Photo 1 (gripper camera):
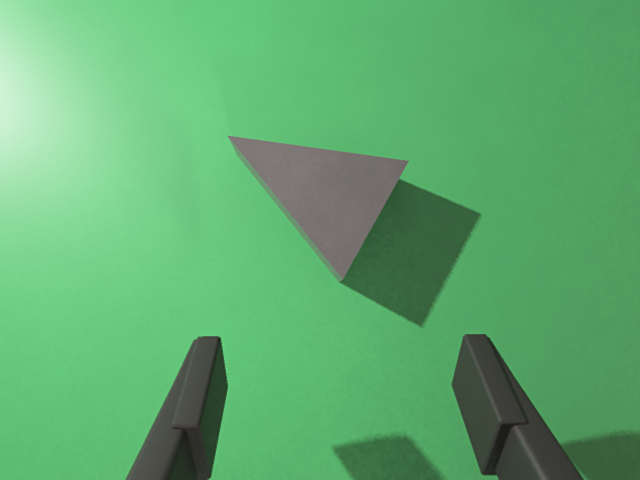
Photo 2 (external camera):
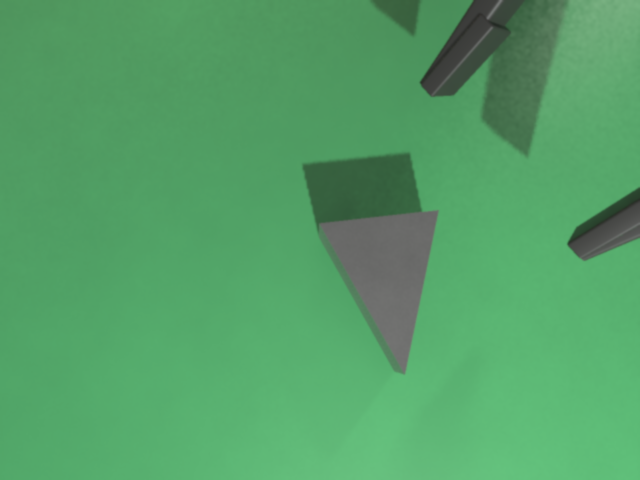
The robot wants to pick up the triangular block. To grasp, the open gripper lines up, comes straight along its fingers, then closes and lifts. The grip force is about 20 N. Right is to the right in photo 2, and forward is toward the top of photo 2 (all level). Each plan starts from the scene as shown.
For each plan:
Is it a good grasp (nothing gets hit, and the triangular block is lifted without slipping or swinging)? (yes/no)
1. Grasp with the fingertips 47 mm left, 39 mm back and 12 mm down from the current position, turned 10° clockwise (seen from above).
no
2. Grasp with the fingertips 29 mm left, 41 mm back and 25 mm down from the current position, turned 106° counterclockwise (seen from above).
yes
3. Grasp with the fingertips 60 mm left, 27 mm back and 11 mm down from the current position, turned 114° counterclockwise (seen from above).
no
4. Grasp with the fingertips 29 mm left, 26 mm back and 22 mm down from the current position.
no
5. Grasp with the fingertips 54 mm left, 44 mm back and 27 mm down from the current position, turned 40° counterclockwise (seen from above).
yes
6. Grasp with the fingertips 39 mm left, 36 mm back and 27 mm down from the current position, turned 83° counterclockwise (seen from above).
yes
